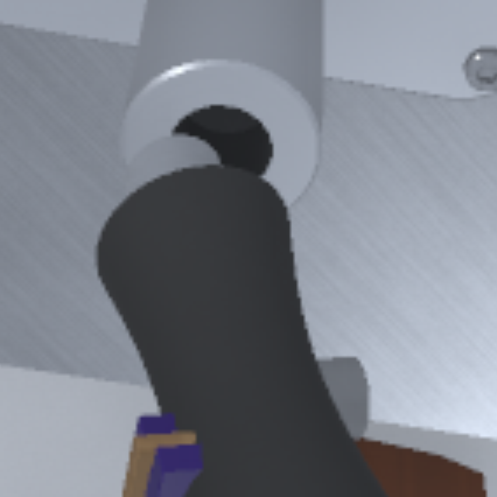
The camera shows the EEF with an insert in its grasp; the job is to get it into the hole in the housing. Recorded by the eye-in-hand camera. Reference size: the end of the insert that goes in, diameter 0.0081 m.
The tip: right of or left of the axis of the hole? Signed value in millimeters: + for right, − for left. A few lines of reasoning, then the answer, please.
Tip at (171,172), hole at (220,149)
Gap along the axis ≈ 1.3 mm
Pushed straight in, it lands at (173,163)
Its miss has a component of 45.2 px left
Scale that way ≈ 11.95 px/mm
Offset = 45.2 / 11.95 = 3.8 mm
Final answer: -3.8
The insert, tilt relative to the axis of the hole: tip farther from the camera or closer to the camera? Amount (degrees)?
Closer, 3 degrees
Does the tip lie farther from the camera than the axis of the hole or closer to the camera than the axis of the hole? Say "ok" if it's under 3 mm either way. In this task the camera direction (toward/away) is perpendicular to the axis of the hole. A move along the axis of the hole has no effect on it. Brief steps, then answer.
Tip at (171,172), hole at (220,149)
Gap along the axis ≈ 1.3 mm
Pushed straight in, it lands at (173,163)
Its miss has a component of 19.5 px farther from the camera
Scale that way ≈ 9.93 px/mm
Offset = 19.5 / 9.93 = 2.0 mm
Final answer: ok
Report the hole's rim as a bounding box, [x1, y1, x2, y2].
[168, 105, 272, 192]
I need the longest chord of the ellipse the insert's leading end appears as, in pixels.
94 px
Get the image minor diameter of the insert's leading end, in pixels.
70 px
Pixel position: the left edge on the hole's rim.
(168,143)
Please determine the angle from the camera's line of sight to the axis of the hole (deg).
35 degrees
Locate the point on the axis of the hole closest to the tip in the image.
(219,158)
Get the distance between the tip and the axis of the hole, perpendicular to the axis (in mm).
4.3 mm
